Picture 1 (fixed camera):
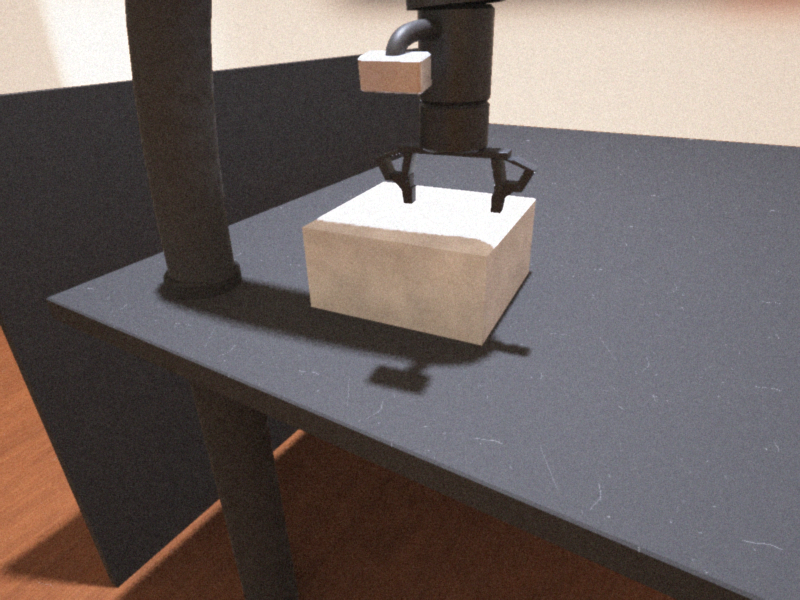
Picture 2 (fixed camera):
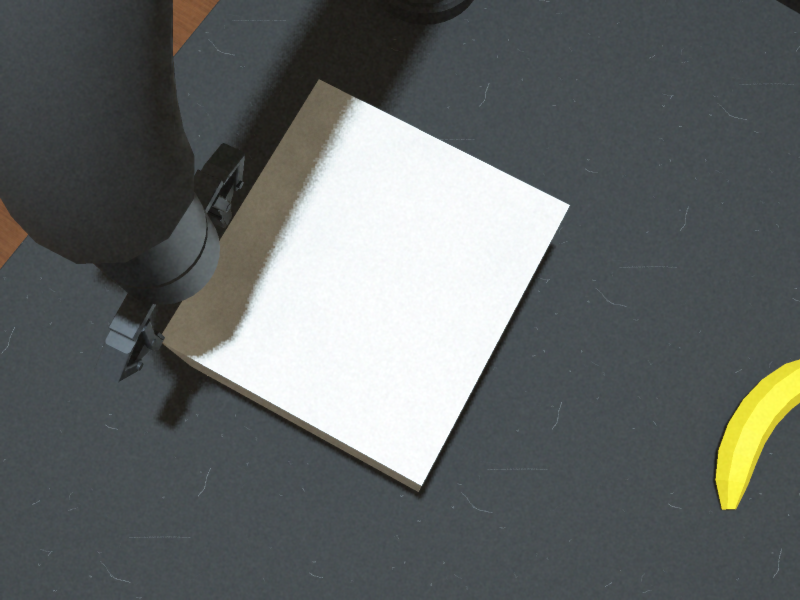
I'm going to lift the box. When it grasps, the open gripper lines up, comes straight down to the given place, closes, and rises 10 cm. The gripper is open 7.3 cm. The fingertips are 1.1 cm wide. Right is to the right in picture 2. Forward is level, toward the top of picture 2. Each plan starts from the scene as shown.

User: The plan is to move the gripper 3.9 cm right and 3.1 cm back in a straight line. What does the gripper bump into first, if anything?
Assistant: Nothing

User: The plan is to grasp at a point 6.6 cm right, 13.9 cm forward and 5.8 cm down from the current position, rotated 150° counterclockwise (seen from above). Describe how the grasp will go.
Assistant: It slips out as the fingers close.
